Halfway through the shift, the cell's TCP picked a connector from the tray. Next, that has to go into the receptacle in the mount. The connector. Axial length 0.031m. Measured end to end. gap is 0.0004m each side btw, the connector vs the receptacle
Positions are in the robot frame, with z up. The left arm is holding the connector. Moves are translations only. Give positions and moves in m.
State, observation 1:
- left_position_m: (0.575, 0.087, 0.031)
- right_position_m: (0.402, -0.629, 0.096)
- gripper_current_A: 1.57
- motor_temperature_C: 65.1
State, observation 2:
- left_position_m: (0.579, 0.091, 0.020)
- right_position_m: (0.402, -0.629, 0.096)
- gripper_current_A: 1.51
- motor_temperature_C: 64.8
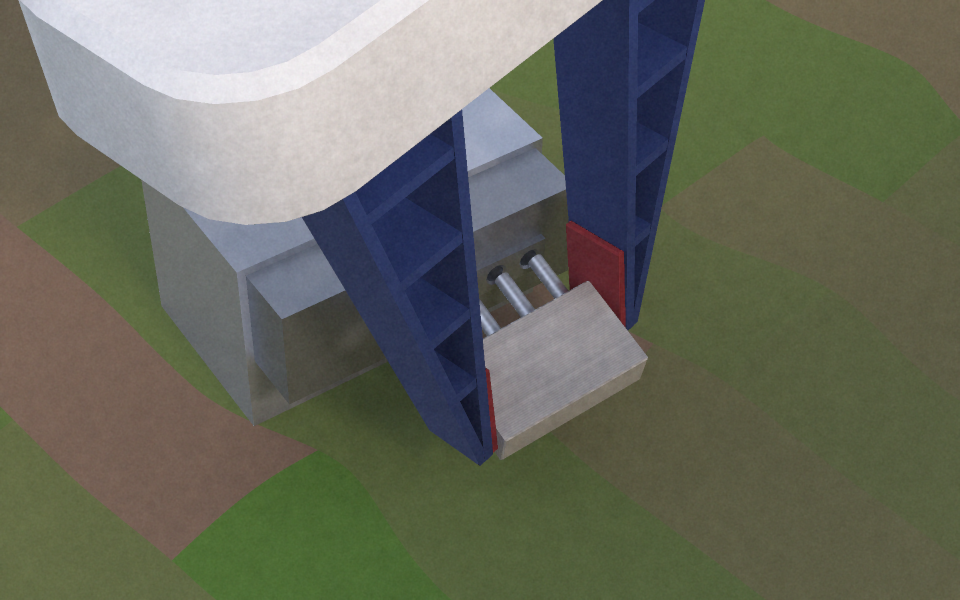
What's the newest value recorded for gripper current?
1.51 A
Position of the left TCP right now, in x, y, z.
(0.579, 0.091, 0.020)
